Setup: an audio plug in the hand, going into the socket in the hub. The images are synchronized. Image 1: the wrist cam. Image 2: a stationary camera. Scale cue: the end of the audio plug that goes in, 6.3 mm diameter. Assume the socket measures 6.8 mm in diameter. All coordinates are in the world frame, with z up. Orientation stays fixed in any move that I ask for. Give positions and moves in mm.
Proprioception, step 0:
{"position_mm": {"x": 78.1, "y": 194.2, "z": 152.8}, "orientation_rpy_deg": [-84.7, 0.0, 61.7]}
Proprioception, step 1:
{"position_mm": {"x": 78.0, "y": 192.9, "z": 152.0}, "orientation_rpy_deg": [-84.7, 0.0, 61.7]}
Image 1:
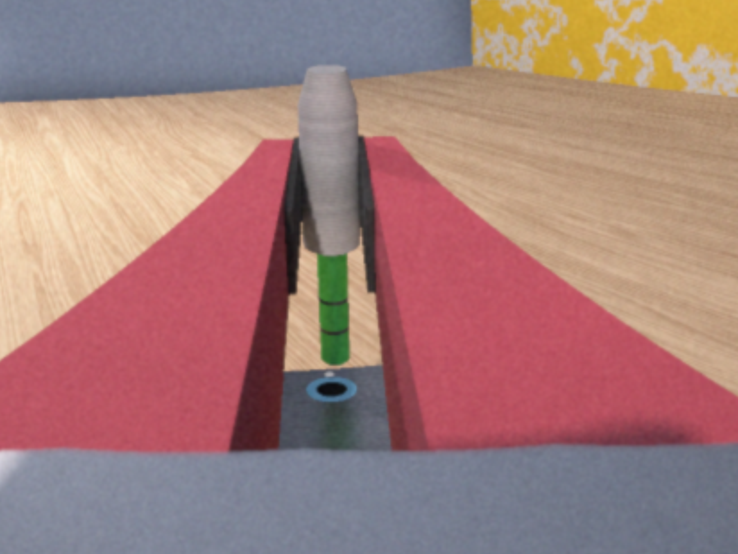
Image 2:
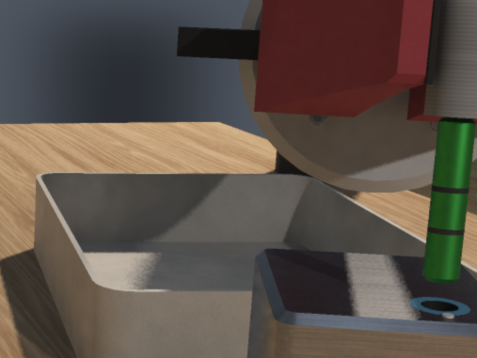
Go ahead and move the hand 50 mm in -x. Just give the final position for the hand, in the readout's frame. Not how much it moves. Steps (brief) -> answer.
Now at {"x": 78.0, "y": 192.9, "z": 152.0}
Move by {"x": -50.0, "y": 0.0, "z": 0.0}
x: 78.0 - 50.0 = 28.0
y: 192.9 + 0.0 = 192.9
z: 152.0 + 0.0 = 152.0
Answer: {"x": 28.0, "y": 192.9, "z": 152.0}

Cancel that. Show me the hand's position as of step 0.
{"x": 78.1, "y": 194.2, "z": 152.8}

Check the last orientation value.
[-84.7, 0.0, 61.7]
